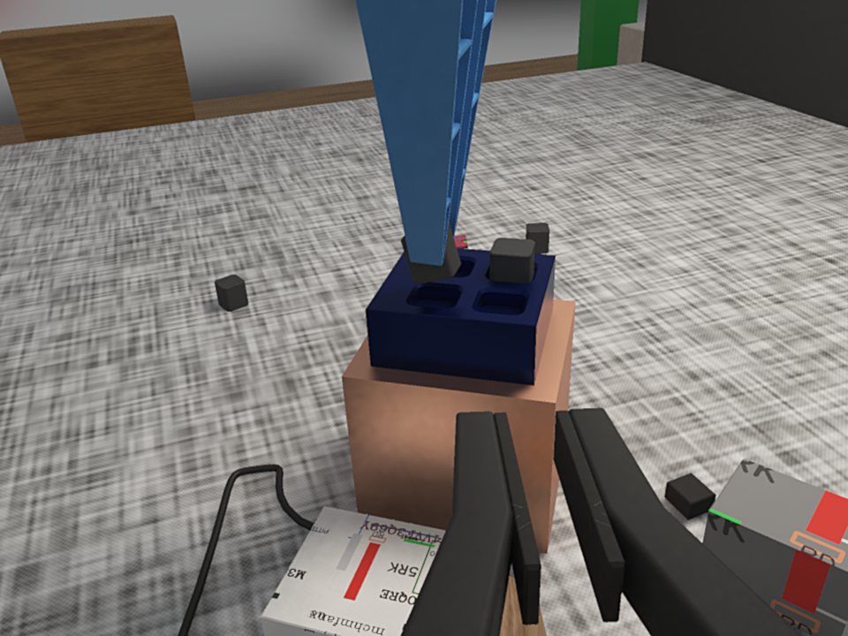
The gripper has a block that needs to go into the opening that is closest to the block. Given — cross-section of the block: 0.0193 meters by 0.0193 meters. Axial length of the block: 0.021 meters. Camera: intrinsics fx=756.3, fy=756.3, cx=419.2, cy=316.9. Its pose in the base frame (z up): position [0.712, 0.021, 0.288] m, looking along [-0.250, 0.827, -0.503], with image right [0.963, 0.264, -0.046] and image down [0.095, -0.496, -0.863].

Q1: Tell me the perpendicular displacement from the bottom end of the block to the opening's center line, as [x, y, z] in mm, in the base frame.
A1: [-1.7, 0.0, 0.0]
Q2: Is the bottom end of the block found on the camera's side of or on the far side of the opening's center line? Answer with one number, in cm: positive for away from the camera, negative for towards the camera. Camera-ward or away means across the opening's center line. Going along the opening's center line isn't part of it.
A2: -0.04
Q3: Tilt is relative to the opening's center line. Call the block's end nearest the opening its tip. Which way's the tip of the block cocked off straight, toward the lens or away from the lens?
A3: Toward
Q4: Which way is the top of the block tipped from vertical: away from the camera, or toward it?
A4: away
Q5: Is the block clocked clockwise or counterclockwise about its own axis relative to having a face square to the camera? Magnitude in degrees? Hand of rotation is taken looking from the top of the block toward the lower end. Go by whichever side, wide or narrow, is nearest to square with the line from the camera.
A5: Clockwise, 19.4°
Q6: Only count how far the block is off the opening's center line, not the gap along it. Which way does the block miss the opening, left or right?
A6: right
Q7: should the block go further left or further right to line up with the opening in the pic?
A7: further left
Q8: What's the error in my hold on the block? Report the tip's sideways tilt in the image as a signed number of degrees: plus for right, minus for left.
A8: 13.8°
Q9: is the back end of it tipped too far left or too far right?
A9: left
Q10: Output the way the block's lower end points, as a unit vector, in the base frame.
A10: [0.27, -0.09, -0.96]
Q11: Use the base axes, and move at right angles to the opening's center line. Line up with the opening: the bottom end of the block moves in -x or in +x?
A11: -x
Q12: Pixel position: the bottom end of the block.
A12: (437, 274)
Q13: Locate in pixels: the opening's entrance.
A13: (435, 294)
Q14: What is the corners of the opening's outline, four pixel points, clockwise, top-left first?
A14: (419, 282), (462, 286), (451, 308), (407, 303)
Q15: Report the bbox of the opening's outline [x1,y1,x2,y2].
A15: [407, 282, 462, 308]
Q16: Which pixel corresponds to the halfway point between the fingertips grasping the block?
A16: (433, 249)
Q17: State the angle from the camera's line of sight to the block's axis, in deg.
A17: 72.9°
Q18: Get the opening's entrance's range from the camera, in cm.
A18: 34.6 cm
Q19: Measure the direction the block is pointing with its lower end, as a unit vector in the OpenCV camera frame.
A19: [0.28, 0.90, 0.34]
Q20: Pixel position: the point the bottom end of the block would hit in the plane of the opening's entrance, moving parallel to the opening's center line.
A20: (438, 295)
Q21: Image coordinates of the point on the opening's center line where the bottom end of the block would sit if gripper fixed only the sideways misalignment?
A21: (434, 273)
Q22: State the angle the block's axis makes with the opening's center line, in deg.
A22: 16.7°
